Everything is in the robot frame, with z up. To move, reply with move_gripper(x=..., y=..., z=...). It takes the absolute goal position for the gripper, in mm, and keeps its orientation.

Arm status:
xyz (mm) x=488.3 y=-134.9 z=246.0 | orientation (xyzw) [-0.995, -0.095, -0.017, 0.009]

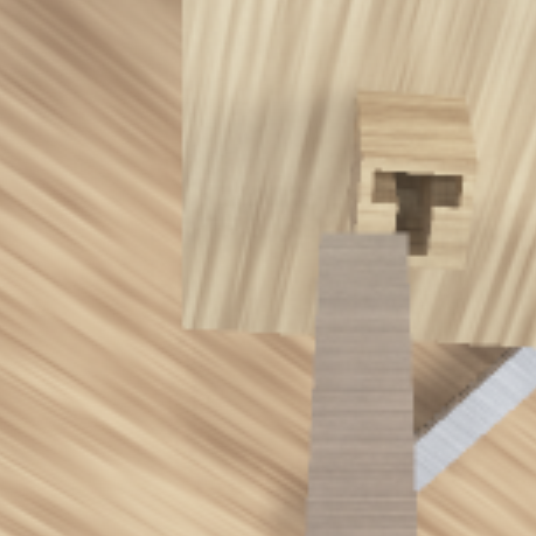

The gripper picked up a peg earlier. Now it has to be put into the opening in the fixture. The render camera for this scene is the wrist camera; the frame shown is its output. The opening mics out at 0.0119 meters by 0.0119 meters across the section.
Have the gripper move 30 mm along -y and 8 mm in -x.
move_gripper(x=480.3, y=-164.9, z=246.0)
